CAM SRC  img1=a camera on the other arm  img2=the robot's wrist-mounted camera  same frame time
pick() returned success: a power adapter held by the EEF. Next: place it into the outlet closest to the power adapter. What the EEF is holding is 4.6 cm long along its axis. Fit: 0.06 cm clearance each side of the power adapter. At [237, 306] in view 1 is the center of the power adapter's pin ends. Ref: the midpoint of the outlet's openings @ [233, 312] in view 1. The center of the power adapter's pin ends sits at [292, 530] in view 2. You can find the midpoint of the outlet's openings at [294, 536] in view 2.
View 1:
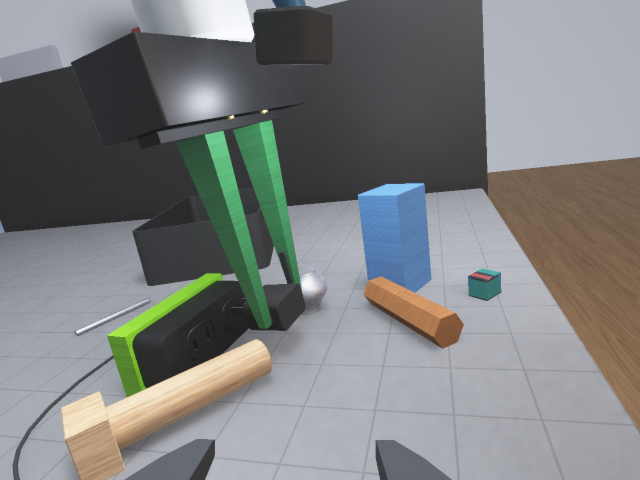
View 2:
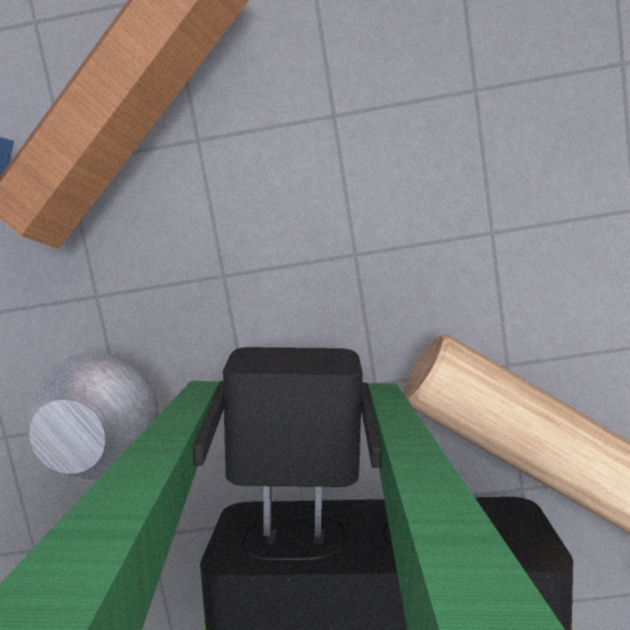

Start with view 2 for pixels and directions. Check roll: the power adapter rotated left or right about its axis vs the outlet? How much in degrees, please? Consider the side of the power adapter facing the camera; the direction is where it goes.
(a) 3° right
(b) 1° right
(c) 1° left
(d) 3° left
a
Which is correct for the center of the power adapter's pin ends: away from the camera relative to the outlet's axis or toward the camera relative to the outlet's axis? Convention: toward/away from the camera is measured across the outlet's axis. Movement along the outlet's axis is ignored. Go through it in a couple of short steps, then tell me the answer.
View 2: tip at [292, 530], outlet at [294, 536]
View 1: tip at [237, 306], outlet at [233, 312]
Let g be the gap along the axis, d the offset away from view 2's camera, and s the offset to the right in view 2
s ≈ -0.3 mm
In view 2 it looks 1.6 mm out along the axis: 0.87 g + 0.49 d = 1.6
In view 1 it looks -3.9 mm across the axis (down is positive): 0.81 d + 0.59 s = -3.9
Solving: g = 4.4 mm, d = -4.6 mm
Answer: Toward
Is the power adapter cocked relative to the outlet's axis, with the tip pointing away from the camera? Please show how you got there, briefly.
If it were straight, the power adapter would be seen about 61° from end-on
It's seen about 56° from end-on
Its tail end leans 61 - 56 = 5° toward the camera, so its tip points away from the camera
Answer: Yes
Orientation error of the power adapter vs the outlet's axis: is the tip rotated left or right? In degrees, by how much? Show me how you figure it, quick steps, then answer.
Tip at [292, 530]
30 mm back along its center line: [293, 421]
If it were straight, that would be at [286, 417]
The difference has a component of 7.0 px right
At about 4.1 px/mm, that's 7.0 / 4.1 = 1.7 mm
Its tail end leans asin(1.7 / 30) = 3° that way, so its tip points left
Answer: Left, 3°
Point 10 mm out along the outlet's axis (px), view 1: [245, 313]
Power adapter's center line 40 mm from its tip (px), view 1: [285, 306]
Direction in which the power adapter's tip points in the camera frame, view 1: [-0.88, 0.09, 0.47]
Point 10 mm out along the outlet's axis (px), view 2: [292, 501]
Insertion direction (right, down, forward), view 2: [0.05, 0.99, 0.16]
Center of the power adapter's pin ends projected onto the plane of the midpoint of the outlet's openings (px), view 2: [293, 546]
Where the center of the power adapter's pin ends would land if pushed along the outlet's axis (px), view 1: [232, 306]
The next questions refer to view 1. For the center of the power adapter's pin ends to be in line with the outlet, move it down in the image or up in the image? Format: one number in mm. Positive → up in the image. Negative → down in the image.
-4.0
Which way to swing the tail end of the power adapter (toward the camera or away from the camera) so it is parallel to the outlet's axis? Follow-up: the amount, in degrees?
Away, 6°
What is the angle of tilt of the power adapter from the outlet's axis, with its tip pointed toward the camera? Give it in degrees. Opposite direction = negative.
-6
